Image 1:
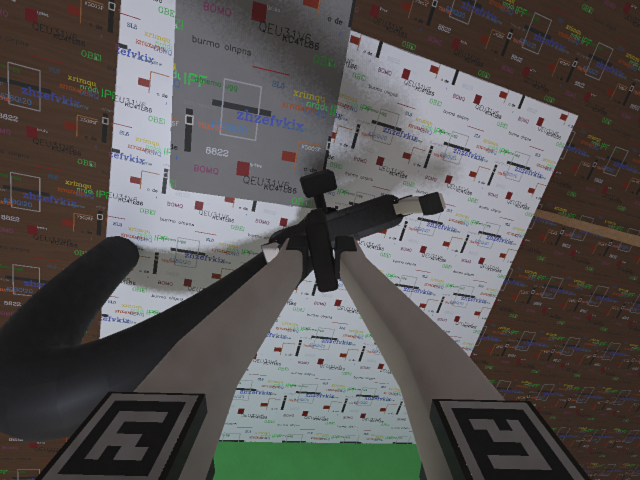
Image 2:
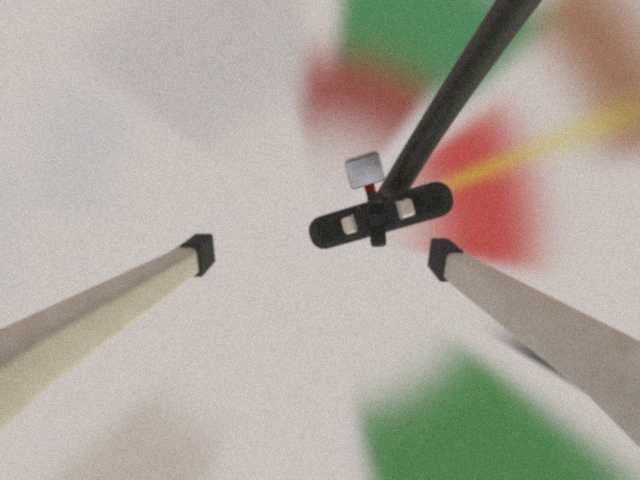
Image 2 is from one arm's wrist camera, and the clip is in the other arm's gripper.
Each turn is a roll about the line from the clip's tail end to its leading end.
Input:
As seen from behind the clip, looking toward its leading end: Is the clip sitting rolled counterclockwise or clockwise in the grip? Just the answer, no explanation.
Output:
counterclockwise
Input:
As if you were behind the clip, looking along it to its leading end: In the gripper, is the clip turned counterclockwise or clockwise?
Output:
counterclockwise
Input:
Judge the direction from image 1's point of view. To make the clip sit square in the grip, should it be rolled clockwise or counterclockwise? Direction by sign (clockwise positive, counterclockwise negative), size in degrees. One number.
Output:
+12
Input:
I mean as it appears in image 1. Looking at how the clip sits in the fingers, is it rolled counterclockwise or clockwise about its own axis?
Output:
counterclockwise
